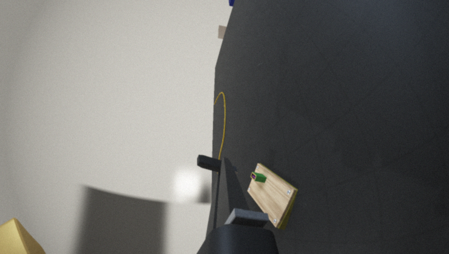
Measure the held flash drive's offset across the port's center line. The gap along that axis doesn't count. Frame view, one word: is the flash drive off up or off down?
up
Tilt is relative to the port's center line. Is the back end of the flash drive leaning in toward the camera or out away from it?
toward
